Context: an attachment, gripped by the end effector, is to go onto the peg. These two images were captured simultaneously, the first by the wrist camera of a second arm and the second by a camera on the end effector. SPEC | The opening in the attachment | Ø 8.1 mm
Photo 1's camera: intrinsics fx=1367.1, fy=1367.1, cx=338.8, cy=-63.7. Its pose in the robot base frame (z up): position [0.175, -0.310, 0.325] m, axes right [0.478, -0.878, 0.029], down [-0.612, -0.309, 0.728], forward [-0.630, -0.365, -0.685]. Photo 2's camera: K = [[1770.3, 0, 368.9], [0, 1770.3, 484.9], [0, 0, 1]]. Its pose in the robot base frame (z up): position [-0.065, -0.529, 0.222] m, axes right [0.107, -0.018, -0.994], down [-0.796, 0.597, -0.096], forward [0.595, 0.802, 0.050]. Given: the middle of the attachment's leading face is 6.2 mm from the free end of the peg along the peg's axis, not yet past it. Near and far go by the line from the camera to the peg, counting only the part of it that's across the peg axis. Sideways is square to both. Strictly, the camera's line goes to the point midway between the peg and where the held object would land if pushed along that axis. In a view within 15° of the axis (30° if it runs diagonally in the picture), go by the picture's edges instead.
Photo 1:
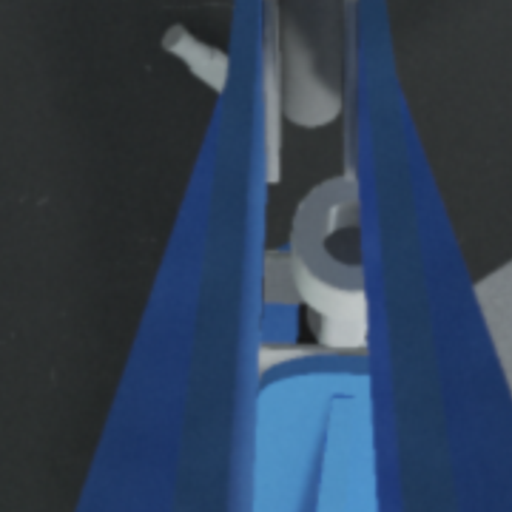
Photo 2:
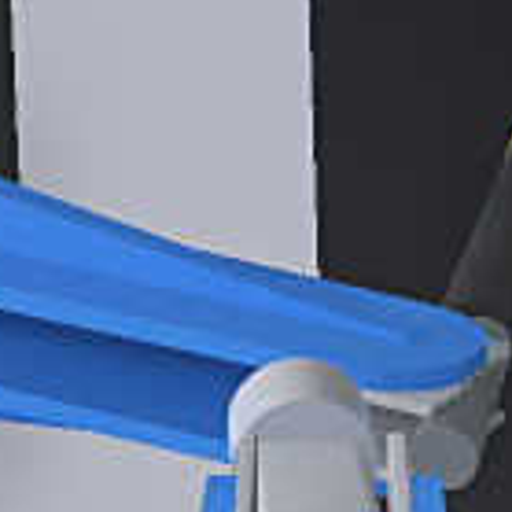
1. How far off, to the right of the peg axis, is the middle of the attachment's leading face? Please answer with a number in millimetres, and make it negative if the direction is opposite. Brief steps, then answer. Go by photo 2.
Leading end at (297, 421), peg at (443, 458)
Gap along the axis ≈ 6.2 mm
Pushed straight on, it lands at (309, 399)
Its miss has a component of 146.2 px left
Scale that way ≈ 9.15 px/mm
Offset = 146.2 / 9.15 = 16.0 mm
Final answer: -16.0
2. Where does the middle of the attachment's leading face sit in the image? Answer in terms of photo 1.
(354, 232)
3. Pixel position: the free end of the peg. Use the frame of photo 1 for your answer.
(311, 102)
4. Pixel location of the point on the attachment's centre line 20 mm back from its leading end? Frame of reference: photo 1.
(346, 284)
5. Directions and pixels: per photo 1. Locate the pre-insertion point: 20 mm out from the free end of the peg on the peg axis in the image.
(312, 202)
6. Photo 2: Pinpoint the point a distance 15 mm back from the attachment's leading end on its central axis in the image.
(309, 486)
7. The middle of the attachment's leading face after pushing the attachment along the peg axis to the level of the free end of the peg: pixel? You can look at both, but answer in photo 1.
(355, 200)
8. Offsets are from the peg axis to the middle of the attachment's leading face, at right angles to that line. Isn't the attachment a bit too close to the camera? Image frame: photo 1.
Yes
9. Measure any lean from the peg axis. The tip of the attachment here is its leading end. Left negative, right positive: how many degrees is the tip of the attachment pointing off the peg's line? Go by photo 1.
2°
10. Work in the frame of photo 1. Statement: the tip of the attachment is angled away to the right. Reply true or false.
true
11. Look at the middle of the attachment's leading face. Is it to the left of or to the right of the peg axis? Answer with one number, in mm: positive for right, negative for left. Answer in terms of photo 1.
+5.4
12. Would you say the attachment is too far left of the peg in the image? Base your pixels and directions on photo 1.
No
